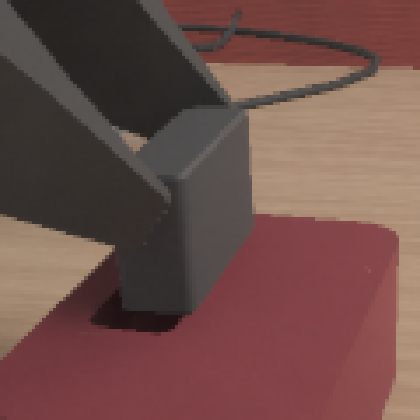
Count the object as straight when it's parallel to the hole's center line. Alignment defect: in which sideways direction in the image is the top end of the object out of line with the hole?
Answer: Left
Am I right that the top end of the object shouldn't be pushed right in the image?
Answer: No
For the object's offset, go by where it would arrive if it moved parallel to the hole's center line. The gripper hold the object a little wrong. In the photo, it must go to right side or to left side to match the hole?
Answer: Left side
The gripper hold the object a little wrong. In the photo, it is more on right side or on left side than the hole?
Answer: Right side
